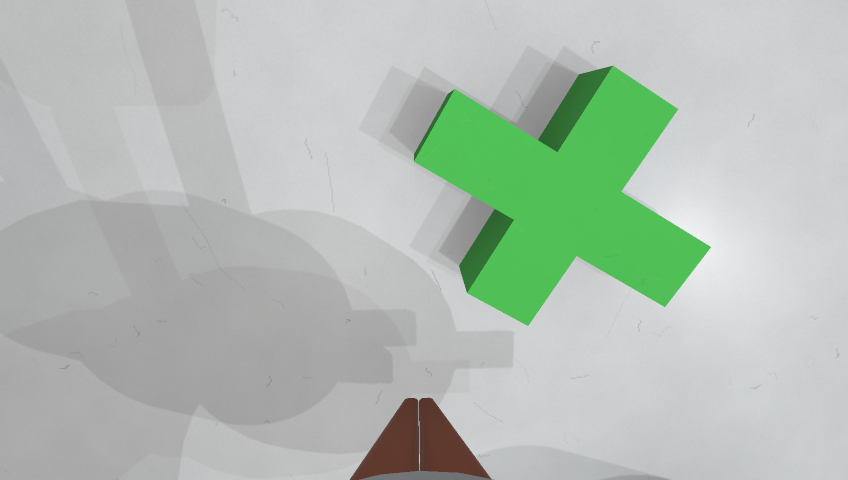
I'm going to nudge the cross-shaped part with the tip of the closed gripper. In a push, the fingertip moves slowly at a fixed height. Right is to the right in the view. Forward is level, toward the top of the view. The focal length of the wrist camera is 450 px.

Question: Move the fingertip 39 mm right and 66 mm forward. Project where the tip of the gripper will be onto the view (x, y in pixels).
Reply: (542, 229)

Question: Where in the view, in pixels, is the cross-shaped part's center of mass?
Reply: (553, 197)

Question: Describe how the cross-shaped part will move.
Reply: It slides along with almost no turn.

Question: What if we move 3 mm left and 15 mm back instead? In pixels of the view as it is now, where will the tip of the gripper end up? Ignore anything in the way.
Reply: (410, 449)
